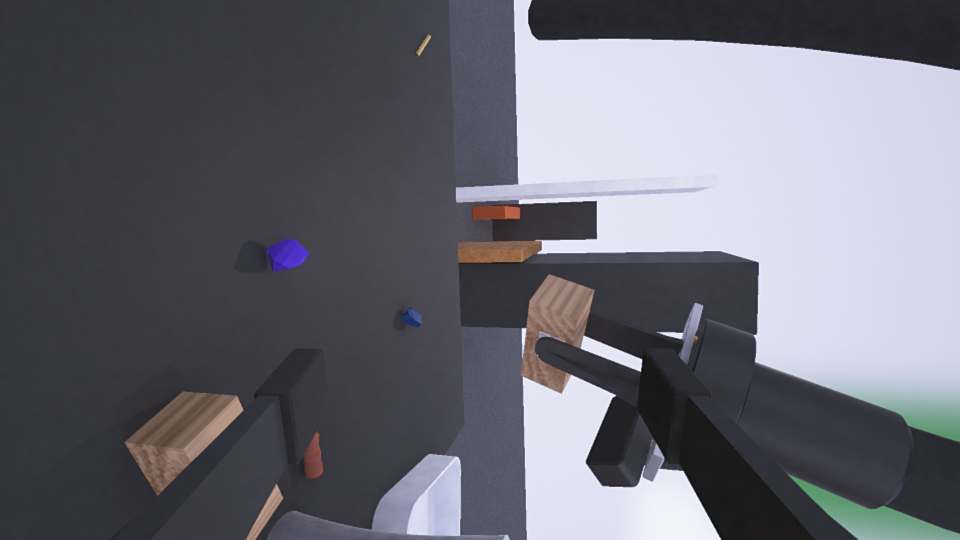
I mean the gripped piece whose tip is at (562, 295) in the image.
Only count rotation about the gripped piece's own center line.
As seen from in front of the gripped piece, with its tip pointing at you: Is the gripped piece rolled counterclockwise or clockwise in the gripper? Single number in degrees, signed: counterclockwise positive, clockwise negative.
0
